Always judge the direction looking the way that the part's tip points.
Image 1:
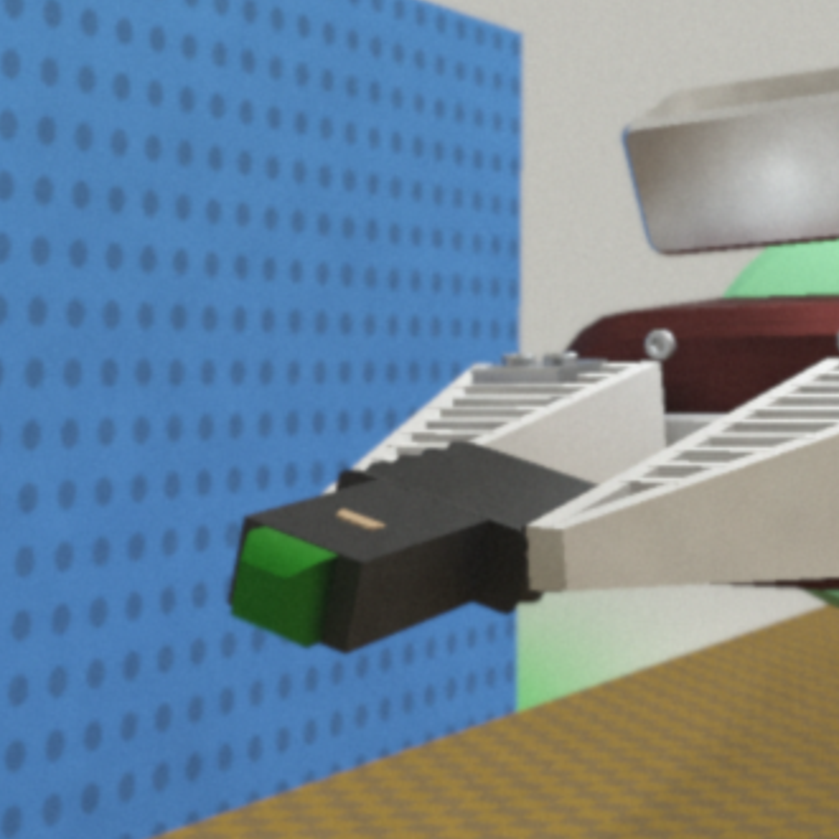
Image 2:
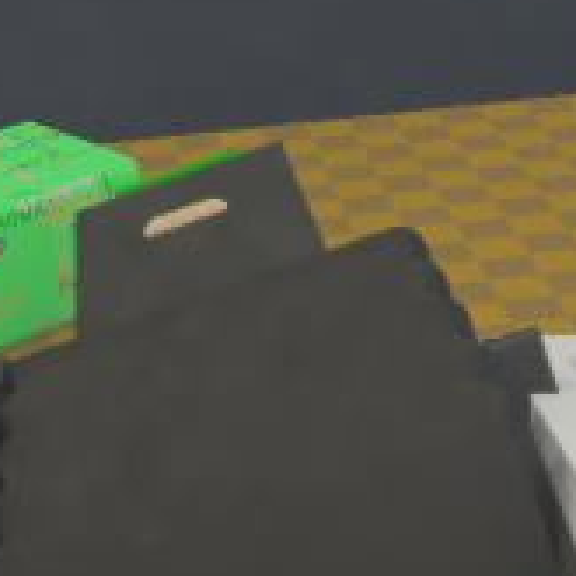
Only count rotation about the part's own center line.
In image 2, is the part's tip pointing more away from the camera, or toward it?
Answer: away
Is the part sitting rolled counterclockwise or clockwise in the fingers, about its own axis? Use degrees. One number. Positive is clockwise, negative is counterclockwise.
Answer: -17
